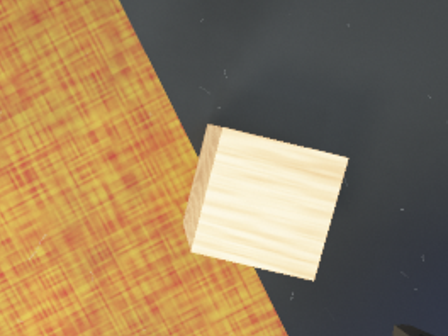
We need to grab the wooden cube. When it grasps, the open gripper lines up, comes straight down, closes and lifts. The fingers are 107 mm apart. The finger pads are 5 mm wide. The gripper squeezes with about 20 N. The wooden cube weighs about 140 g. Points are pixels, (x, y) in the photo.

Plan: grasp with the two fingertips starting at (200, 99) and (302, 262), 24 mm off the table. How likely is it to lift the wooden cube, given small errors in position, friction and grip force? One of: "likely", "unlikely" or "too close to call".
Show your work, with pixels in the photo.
Way in: clear.
The fingers overlap it by 37 mm from their tips.
Width at the pads: 85 mm
Once gripped, the pads press on it head-on.
Weight: about 140 g
Center of mass: (255, 194), 3 mm horizontally from the middle of where it's gripped
The pads can hold that.
Answer: likely
